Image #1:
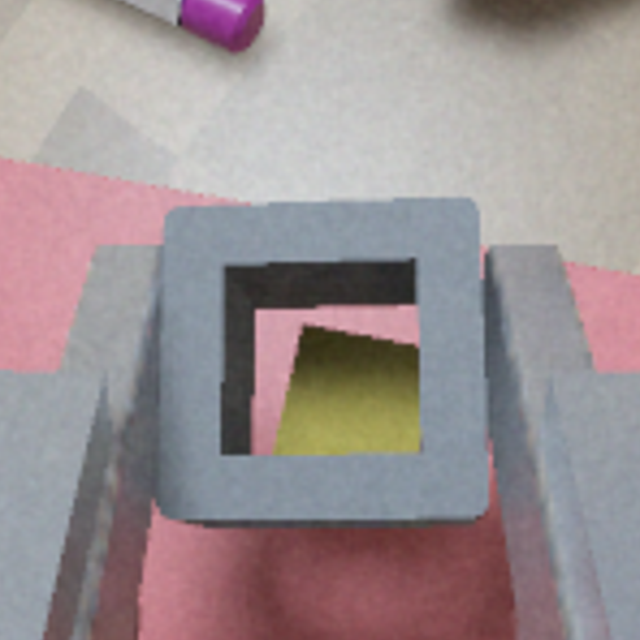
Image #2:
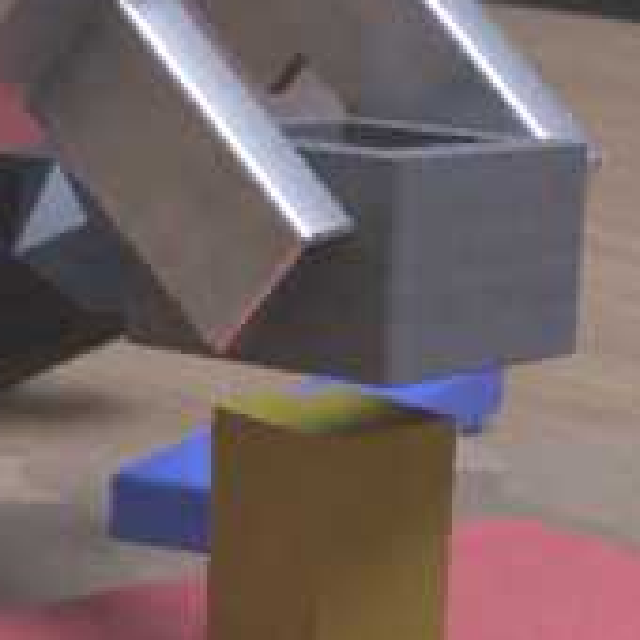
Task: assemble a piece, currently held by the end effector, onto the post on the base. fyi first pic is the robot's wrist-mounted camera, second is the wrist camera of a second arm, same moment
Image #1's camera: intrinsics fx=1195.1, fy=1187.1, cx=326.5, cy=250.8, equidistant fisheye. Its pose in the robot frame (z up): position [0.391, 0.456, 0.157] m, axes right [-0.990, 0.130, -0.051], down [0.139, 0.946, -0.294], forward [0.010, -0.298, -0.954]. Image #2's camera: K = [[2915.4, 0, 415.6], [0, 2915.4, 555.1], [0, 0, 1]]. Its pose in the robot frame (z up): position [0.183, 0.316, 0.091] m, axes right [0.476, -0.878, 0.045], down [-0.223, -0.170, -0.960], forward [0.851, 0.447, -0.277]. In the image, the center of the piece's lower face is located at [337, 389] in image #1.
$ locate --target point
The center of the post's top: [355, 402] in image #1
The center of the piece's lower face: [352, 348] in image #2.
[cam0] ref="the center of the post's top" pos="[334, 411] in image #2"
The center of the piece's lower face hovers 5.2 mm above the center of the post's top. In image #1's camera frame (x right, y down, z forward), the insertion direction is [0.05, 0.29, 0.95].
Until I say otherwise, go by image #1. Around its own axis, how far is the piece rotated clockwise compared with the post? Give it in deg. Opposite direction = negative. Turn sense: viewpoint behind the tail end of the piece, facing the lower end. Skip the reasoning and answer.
-12
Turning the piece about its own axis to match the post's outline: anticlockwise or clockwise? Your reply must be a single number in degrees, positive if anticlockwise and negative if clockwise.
-12
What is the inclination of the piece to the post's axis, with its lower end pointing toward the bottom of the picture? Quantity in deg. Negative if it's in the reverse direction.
-1
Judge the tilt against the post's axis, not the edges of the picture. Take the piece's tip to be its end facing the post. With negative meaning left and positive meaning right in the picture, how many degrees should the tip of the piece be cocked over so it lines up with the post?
-3°
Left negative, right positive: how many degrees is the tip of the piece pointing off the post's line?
3°
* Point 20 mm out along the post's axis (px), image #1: [349, 364]
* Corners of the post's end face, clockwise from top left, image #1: [302, 322], [438, 349], [411, 484], [271, 456]
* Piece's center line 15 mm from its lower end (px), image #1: [323, 362]
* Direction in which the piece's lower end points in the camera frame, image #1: [0.10, 0.27, 0.96]
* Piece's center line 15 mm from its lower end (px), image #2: [361, 169]
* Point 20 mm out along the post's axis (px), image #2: [343, 175]
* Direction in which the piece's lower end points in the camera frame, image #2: [-0.05, 0.97, 0.23]
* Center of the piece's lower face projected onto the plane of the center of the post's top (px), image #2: [350, 409]
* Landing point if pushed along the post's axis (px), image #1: [340, 398]
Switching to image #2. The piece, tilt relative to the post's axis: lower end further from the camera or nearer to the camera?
Nearer
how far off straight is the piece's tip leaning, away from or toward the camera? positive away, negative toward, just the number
-3°
